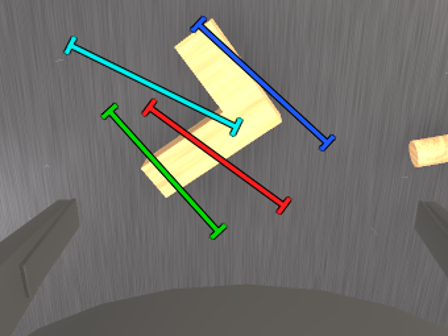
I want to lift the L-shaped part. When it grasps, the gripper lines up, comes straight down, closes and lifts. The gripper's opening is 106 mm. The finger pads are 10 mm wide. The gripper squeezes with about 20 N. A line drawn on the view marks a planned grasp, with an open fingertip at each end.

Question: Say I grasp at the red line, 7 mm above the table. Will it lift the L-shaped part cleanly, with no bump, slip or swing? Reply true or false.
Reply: true
